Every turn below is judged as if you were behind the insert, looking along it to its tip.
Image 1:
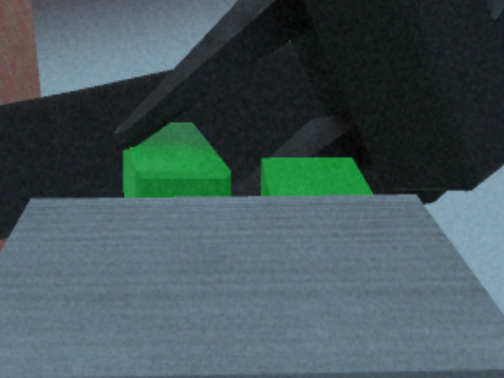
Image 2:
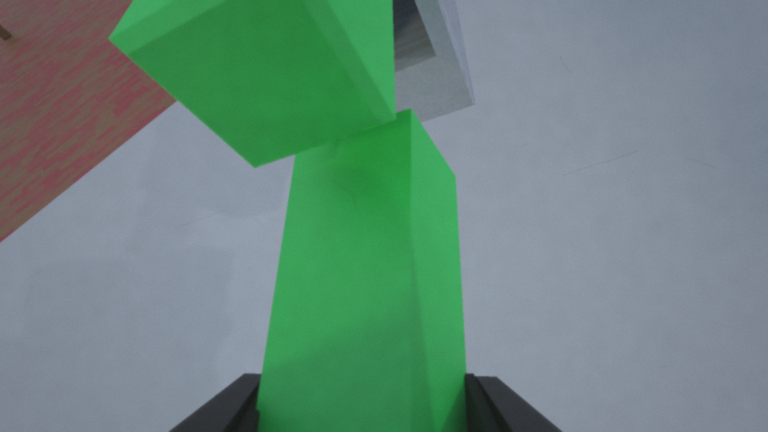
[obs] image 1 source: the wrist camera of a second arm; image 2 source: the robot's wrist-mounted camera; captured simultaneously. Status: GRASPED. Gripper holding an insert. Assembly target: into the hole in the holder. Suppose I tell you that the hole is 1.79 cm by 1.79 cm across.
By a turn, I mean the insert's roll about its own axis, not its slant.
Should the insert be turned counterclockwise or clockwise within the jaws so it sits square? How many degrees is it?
Clockwise, 29 degrees
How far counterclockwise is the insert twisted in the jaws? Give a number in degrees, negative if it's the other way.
29
